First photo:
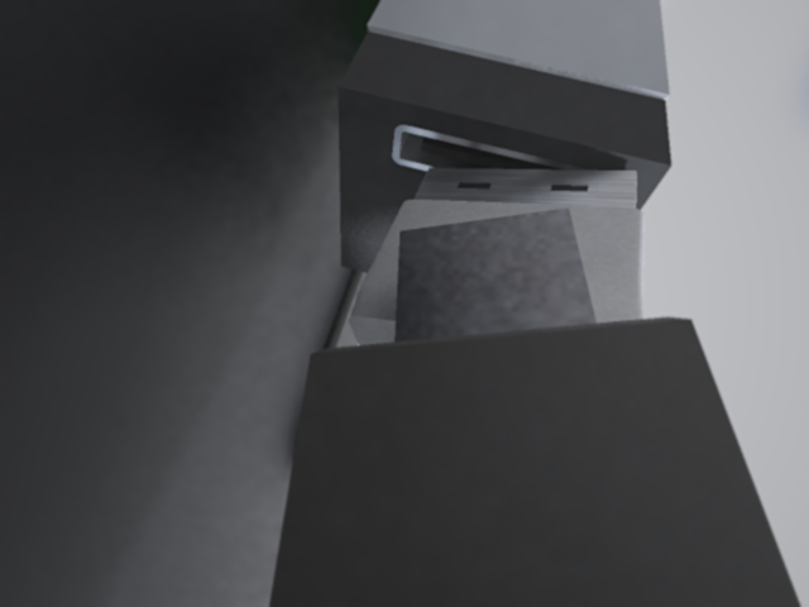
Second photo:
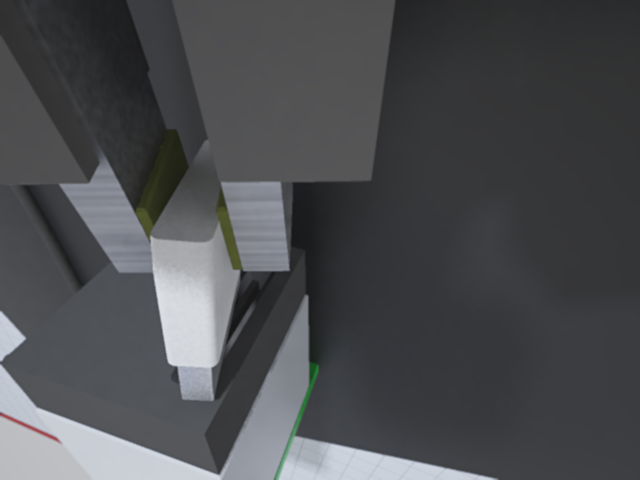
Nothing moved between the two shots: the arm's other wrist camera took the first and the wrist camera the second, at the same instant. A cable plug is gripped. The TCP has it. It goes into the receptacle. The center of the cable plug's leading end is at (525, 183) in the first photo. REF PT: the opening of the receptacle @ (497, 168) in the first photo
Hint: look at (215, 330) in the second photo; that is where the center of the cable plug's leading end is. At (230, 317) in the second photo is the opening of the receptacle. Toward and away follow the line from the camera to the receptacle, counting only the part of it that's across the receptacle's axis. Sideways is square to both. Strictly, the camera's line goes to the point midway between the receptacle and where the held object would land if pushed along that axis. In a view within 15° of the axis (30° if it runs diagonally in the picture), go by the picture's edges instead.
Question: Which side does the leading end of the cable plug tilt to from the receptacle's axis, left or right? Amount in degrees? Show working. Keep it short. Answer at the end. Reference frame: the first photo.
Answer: Leading end at (525, 183)
10 mm back along its center line: (515, 219)
If it were straight, that would be at (519, 224)
The difference has a component of 4.6 px left
At about 6.36 px/mm, that's 4.6 / 6.36 = 0.7 mm
Its rear end leans asin(0.7 / 10) = 4° that way, so its leading end points right
=> 4° right

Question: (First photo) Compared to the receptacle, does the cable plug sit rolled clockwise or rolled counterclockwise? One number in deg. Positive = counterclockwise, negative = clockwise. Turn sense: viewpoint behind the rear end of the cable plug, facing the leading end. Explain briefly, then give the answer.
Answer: Across its leading end, its midline runs from (430, 180) to (634, 185)
Matched to the receptacle, that would run from (430, 154) to (624, 212)
So it's rolled about 18° counterclockwise
=> 18

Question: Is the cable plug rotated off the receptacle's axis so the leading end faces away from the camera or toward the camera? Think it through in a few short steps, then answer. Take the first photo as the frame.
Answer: Leading end at (525, 183)
10 mm back along its center line: (515, 219)
If it were straight, that would be at (519, 224)
The difference has a component of 4.3 px toward the camera
At about 4.5 px/mm, that's 4.3 / 4.5 = 1.0 mm
Its rear end leans asin(1.0 / 10) = 6° that way, so its leading end points away from the camera
=> Away

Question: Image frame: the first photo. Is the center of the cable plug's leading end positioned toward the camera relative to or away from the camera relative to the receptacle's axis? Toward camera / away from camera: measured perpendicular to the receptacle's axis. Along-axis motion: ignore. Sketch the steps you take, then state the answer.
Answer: The first photo: leading end at (525, 183), receptacle at (497, 168)
The second photo: leading end at (215, 330), receptacle at (230, 317)
Let g be the gap along the axis, d the offset away from the first photo's camera, and s the offset to the right in the first photo
s ≈ 5.2 mm
In the first photo it looks 1.7 mm out along the axis: 0.64 g + 0.77 d - 0.03 s = 1.7
In the second photo it looks -3.6 mm across the axis (right is positive): -0.88 d - 0.47 s = -3.6
Solving: g = 1.3 mm, d = 1.3 mm
=> Away
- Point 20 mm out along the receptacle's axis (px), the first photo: (479, 254)
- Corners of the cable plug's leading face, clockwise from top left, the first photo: (428, 167), (637, 170), (632, 200), (432, 194)
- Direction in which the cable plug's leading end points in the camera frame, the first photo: [0.31, -0.73, 0.61]
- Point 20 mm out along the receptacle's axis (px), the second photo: (217, 251)
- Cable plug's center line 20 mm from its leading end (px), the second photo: (212, 259)
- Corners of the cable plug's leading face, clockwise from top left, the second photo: (217, 278), (240, 279), (213, 401), (181, 400)
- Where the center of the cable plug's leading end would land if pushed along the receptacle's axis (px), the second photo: (216, 333)
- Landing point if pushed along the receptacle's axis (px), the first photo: (526, 177)

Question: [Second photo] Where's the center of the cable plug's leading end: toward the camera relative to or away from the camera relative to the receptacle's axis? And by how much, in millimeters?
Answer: 3.9 mm toward
